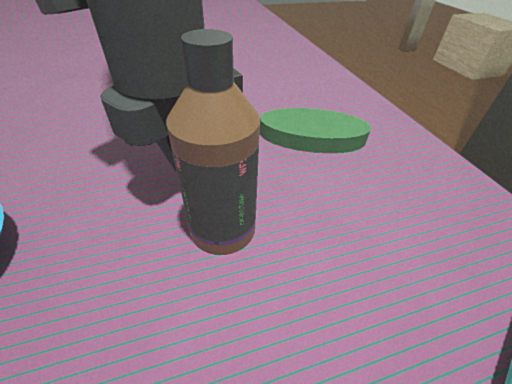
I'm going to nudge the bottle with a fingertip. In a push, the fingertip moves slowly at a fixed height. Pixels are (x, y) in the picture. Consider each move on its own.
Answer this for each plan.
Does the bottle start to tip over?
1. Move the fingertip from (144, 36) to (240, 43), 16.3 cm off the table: Yes.
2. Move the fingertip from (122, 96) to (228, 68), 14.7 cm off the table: Yes.
